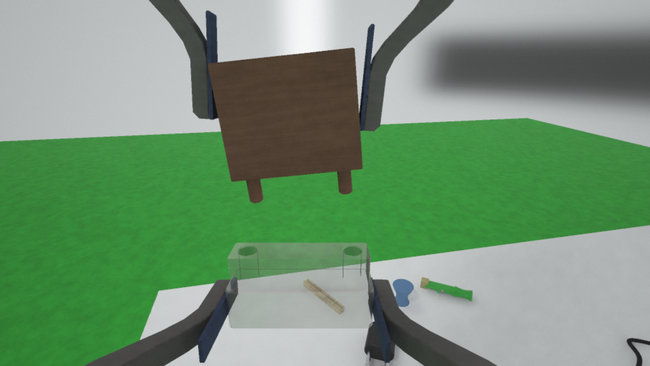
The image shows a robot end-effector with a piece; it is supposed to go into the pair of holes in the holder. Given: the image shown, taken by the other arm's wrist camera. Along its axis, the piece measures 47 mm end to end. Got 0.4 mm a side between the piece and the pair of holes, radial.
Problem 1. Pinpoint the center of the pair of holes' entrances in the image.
(300, 250)
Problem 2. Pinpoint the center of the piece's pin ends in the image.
(301, 197)
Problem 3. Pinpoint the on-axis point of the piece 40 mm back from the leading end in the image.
(285, 81)
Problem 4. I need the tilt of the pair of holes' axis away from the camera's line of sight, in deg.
61°
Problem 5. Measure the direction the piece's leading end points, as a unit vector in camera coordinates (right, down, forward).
[0.10, 0.95, 0.31]
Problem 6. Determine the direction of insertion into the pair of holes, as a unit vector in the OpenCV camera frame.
[0.00, 0.95, 0.30]
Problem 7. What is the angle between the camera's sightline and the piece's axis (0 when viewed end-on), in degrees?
70°
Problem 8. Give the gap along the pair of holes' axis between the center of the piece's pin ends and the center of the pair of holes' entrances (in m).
0.0101 m
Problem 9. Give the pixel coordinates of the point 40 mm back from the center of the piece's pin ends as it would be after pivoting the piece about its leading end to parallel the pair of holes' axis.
(298, 80)
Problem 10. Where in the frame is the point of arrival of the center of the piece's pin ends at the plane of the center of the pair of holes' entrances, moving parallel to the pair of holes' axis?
(301, 222)
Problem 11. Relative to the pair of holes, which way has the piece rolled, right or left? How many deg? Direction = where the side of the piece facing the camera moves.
0°
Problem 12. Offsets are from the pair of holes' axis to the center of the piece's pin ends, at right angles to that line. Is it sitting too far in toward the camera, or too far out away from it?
Too far out away from it
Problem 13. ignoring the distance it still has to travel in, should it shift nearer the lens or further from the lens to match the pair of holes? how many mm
nearer the lens, 20.5 mm
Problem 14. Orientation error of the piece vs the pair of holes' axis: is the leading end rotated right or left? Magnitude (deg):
Right, 6°
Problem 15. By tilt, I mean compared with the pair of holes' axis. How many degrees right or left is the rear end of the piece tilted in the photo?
6° left.
